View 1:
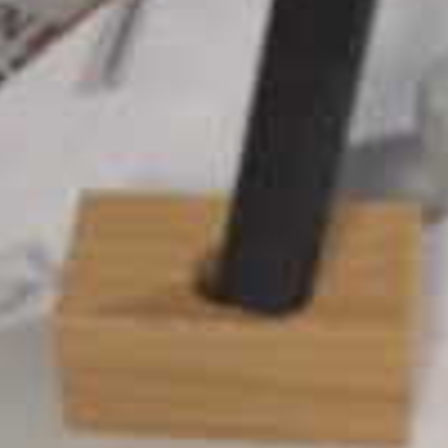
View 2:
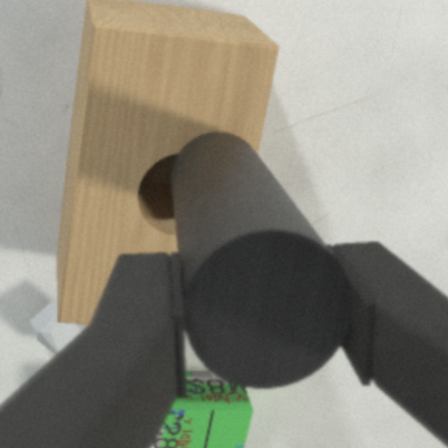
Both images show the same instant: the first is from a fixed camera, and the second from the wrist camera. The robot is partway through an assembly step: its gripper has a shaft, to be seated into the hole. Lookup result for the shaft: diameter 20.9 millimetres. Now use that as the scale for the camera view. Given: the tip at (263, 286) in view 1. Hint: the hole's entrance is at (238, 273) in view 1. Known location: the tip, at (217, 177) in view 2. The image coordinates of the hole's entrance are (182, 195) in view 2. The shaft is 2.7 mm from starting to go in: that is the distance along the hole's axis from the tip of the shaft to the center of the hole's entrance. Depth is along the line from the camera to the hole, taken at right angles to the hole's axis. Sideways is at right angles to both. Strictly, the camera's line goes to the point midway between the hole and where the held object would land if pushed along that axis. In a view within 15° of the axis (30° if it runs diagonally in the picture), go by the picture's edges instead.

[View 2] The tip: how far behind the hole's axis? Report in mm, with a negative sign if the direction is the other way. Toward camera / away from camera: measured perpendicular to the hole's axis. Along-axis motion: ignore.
-2.0

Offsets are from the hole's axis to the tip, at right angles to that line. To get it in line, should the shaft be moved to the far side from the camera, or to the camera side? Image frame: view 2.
To the far side from the camera, 2.0 mm.

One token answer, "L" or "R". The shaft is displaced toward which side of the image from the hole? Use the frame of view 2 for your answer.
R

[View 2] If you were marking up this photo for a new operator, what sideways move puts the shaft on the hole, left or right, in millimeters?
Left, 8.9 mm

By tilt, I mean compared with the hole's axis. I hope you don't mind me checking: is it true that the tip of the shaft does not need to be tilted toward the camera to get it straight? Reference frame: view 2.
No

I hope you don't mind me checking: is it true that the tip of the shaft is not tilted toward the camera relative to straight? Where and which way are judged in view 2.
Yes

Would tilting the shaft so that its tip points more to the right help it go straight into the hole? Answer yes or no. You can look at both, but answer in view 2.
no

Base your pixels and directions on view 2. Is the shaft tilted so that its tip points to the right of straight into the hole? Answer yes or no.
yes

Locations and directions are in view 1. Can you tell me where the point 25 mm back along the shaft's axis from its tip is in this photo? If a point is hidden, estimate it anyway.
(284, 189)

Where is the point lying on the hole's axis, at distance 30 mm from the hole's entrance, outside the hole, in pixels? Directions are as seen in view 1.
(232, 166)

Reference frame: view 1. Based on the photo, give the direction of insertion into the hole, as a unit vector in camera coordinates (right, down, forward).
[0.03, 0.74, 0.67]

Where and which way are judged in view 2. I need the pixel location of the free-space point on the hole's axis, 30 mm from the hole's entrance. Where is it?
(205, 257)

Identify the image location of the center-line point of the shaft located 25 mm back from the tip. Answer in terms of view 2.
(227, 201)

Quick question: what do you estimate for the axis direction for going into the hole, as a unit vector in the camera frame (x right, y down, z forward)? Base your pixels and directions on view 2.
[-0.12, -0.37, 0.92]

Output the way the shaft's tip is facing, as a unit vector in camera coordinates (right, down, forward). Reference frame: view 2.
[0.00, -0.17, 0.99]

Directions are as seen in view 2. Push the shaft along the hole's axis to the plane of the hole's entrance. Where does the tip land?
(215, 172)

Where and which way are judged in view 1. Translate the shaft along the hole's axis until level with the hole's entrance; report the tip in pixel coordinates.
(264, 296)
